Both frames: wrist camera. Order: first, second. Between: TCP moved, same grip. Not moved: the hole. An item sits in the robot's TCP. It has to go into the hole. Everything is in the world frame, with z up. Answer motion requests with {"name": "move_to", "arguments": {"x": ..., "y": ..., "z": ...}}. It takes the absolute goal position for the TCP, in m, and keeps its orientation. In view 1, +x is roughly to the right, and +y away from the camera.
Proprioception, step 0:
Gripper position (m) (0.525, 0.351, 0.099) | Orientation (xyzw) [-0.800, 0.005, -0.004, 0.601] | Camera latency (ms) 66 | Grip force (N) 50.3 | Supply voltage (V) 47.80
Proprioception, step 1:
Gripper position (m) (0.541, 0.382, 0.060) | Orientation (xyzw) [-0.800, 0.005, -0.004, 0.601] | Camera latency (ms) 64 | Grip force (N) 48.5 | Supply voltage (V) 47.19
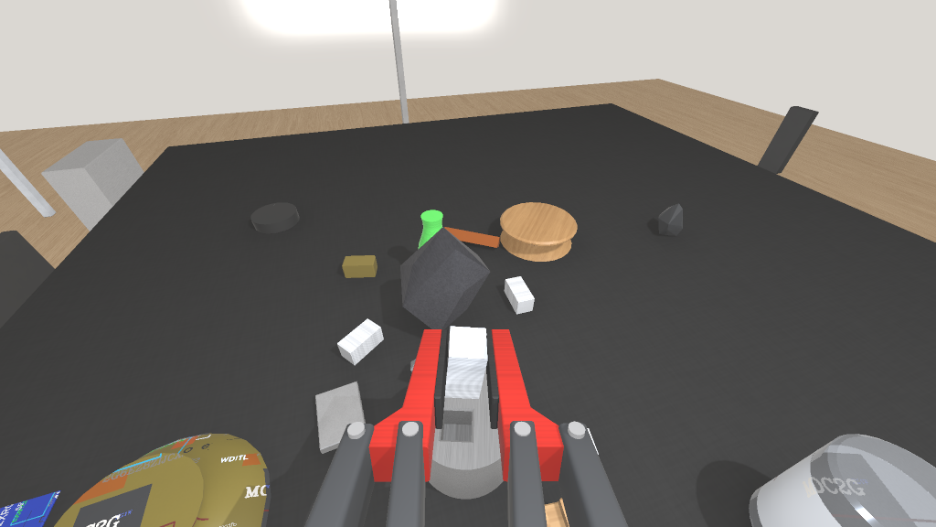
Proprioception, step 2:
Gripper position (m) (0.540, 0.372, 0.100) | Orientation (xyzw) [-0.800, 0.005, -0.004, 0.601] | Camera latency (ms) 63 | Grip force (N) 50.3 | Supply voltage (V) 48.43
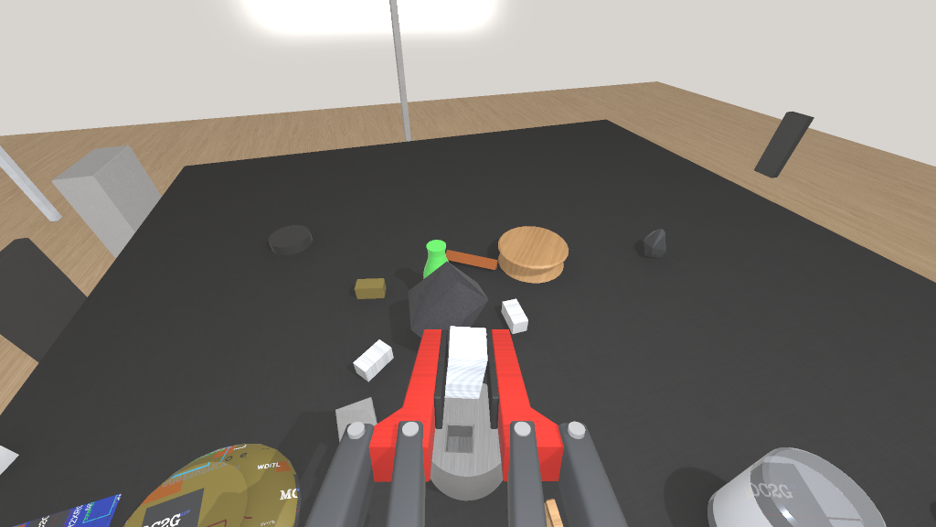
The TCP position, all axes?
(0.540, 0.372, 0.100)
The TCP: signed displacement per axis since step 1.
(-0.001, -0.010, 0.040)
